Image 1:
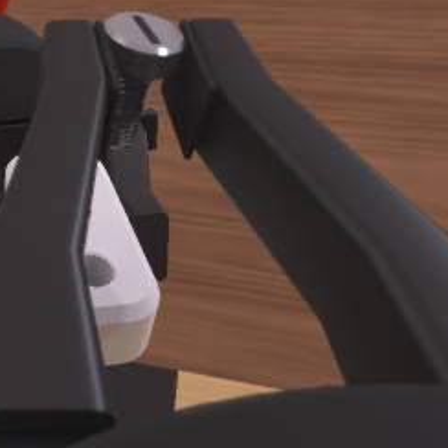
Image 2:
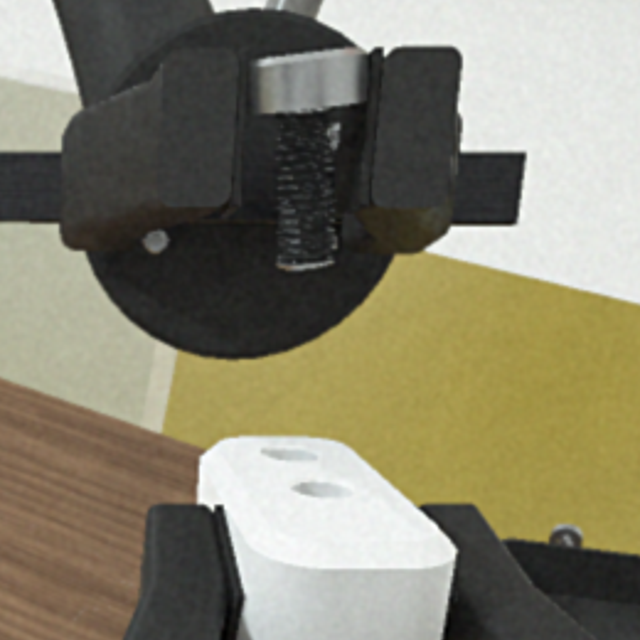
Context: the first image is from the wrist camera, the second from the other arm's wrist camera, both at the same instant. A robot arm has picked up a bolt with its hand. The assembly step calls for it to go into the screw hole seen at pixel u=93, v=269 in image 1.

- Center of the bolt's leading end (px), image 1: x=113, y=138
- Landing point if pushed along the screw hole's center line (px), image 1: x=95, y=235
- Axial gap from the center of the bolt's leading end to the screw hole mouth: 29.4 mm
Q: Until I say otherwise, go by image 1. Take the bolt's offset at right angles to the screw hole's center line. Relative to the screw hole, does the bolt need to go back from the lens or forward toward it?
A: Forward toward the lens, 9.6 mm.
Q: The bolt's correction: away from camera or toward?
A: Toward the camera.
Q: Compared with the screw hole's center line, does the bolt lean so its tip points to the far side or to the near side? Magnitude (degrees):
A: 5° to the near side
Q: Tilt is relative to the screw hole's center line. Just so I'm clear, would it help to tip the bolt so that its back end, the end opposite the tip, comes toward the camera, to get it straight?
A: Yes
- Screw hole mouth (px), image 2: x=291, y=453
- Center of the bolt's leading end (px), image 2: x=304, y=264
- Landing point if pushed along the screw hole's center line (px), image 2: x=284, y=470
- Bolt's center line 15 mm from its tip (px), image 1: x=131, y=78
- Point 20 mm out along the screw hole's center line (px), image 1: x=105, y=204
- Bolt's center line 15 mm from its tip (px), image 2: x=304, y=147
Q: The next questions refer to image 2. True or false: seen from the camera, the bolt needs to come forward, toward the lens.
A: False
